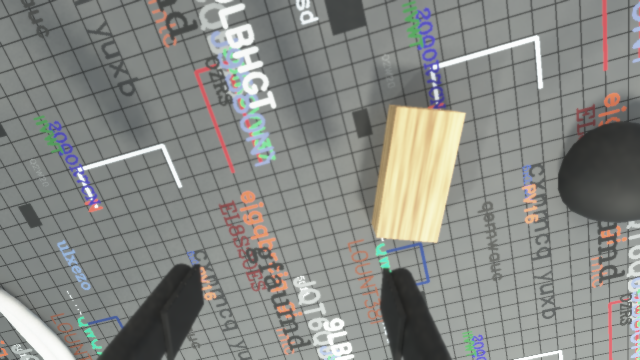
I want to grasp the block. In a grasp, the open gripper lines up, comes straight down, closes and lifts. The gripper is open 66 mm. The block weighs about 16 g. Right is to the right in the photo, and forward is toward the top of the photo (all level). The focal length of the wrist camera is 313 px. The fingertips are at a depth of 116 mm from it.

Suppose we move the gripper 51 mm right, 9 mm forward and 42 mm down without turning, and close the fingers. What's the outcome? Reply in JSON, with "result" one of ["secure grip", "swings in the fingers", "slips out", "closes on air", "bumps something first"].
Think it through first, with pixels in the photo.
Open fingertips: [335, 216] and [471, 218]
Their height above the table: 6 mm
Way in: clear.
The fingers overlap it by 9 mm from their tips.
Width at the pads: 28 mm
Once gripped, the pads press on it head-on.
Weight: about 16 g
Center of mass: [413, 174], 24 mm horizontally from the middle of where it's gripped
The pads can hold that.
Answer: {"result": "secure grip"}
